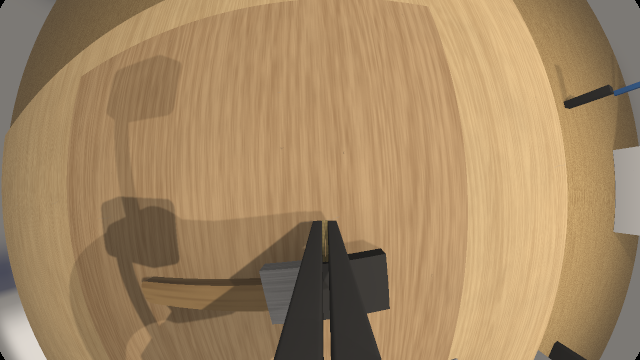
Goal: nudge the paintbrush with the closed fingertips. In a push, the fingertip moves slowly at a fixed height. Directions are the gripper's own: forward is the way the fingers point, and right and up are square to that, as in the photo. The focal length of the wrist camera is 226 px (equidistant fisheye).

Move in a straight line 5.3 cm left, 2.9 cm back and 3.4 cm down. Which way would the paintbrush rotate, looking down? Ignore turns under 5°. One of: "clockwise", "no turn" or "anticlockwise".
no turn
